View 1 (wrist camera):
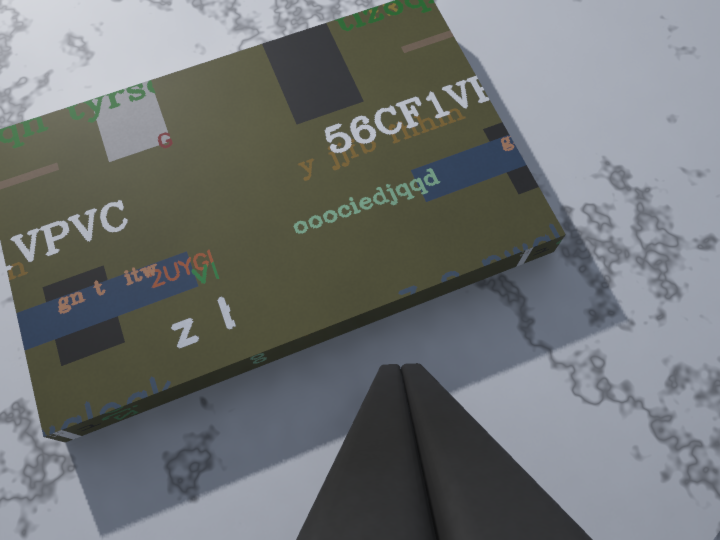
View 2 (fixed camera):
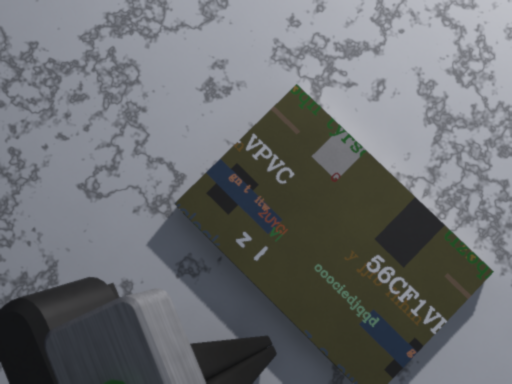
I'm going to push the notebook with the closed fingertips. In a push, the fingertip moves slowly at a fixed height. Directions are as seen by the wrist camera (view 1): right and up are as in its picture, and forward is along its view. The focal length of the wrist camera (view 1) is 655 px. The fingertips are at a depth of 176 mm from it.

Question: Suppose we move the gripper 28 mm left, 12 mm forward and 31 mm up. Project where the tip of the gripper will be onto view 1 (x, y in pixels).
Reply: [301, 259]

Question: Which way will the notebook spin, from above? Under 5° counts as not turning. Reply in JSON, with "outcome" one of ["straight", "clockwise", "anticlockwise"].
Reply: {"outcome": "straight"}
